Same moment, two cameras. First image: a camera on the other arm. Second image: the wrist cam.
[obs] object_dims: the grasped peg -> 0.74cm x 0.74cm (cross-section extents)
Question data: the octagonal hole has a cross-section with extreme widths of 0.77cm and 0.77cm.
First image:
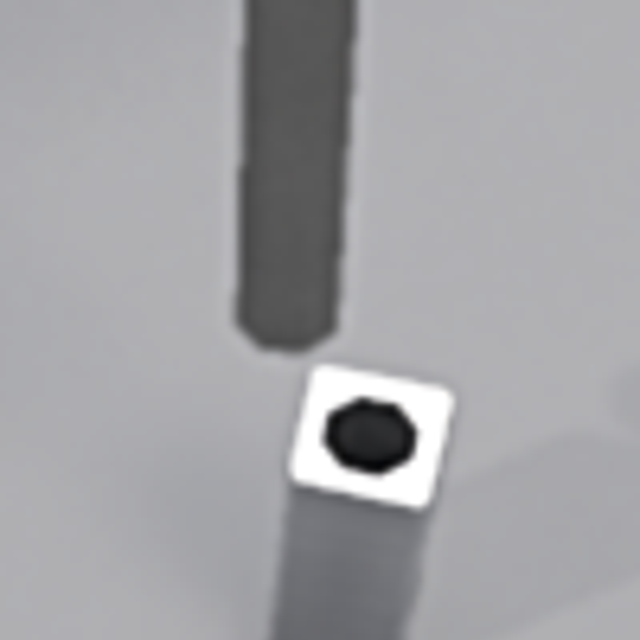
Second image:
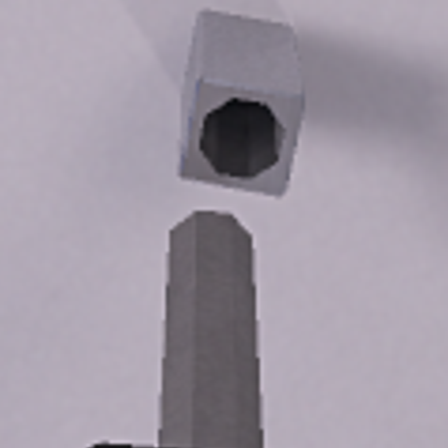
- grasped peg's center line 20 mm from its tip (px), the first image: [295, 135]
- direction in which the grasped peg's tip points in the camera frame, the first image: [0.00, 0.51, 0.86]
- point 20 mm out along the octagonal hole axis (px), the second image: [246, 216]
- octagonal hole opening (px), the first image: [370, 435]
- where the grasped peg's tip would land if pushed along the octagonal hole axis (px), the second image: [209, 206]
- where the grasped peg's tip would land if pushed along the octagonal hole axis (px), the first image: [277, 397]
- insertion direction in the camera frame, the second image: [0.04, -0.28, 0.96]
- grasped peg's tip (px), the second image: [210, 249]
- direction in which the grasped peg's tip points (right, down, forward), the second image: [0.04, -0.32, 0.95]
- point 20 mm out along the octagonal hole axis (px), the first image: [395, 271]
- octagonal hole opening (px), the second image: [241, 139]

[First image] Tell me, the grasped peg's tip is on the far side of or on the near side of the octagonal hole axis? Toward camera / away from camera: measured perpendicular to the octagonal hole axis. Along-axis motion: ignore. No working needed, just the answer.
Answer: far side

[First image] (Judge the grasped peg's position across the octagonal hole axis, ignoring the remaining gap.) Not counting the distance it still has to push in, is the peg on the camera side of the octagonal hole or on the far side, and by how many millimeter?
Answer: On the far side, 2.3 mm.
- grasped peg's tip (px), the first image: [288, 311]

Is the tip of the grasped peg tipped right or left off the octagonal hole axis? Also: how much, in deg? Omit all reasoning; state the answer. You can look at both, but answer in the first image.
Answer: 3 degrees right
